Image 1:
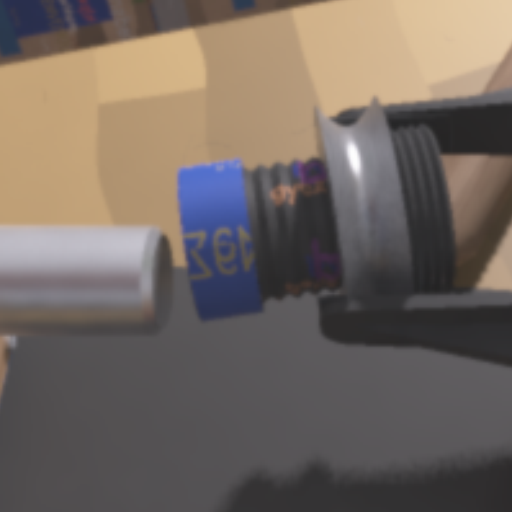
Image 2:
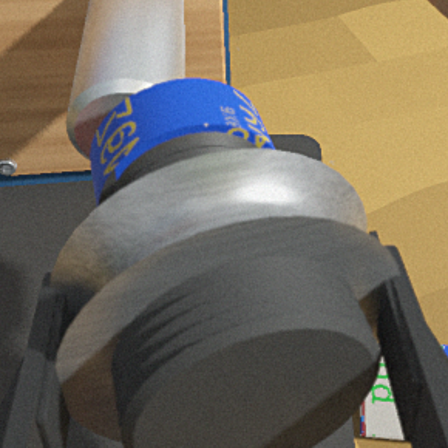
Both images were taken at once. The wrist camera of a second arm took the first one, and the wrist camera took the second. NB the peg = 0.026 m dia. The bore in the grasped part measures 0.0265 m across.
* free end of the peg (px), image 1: (163, 281)
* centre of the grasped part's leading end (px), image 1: (190, 244)
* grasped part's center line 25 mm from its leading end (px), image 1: (292, 229)
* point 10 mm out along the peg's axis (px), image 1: (205, 281)
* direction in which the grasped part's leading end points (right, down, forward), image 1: [-0.99, 0.15, -0.01]
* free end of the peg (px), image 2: (125, 132)
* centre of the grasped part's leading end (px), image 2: (178, 148)
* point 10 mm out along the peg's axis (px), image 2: (123, 163)
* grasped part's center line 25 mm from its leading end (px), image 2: (204, 233)
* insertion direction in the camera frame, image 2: [-0.10, -0.58, 0.81]
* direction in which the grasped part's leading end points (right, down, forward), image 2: [-0.29, -0.57, 0.77]
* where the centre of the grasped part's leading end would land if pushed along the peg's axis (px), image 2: (178, 134)
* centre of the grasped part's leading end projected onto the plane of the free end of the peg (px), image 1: (171, 244)
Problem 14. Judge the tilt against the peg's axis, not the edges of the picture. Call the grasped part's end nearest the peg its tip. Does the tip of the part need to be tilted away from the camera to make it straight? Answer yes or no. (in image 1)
yes
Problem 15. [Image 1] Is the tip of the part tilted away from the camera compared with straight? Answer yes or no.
no
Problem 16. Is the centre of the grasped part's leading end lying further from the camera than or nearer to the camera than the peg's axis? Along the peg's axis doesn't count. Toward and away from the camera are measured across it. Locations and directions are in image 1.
further
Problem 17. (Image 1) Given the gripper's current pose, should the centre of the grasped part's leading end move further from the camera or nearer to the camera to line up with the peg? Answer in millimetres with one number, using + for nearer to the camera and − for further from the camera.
8
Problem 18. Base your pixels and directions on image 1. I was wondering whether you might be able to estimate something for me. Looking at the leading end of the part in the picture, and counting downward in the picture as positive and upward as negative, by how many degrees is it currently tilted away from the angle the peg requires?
+8.6°
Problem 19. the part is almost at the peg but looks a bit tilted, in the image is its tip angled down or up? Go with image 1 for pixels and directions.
its tip is angled down.
